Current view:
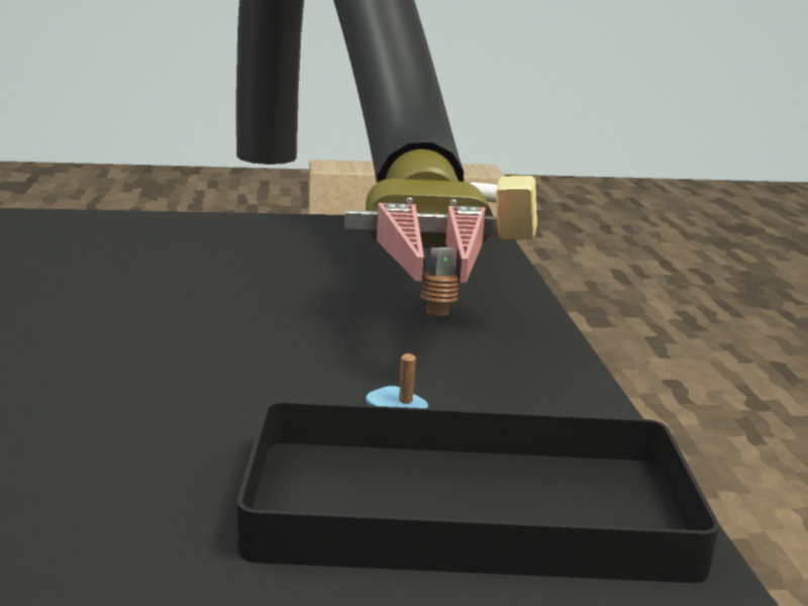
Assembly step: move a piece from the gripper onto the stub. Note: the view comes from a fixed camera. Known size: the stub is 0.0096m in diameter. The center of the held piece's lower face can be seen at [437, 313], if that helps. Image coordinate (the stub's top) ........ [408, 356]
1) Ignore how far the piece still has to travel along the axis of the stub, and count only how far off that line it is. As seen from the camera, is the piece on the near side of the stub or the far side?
far
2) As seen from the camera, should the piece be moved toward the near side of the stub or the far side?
near
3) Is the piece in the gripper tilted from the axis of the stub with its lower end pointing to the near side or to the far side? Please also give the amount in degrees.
Near side, 9.6 degrees
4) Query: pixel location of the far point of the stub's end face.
[408, 353]
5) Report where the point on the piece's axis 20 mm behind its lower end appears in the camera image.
[439, 284]
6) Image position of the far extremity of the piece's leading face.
[437, 311]
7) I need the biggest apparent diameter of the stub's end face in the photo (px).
11 px
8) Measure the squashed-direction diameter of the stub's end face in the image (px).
4 px
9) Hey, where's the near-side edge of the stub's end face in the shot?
[408, 358]
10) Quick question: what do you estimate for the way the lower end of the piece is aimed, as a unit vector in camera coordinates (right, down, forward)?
[-0.07, 0.98, 0.21]
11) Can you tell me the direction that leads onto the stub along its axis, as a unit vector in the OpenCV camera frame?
[-0.05, 0.93, 0.37]
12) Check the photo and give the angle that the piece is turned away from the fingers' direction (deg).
80.6 degrees
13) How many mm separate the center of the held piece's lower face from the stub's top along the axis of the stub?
20 mm
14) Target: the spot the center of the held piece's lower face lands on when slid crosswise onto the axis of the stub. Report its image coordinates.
[410, 328]
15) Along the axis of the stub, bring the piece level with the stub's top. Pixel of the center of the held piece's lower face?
[435, 340]
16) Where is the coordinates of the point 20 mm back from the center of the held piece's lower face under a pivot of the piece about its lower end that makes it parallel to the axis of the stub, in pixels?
[439, 286]
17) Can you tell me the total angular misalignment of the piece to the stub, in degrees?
9.6 degrees
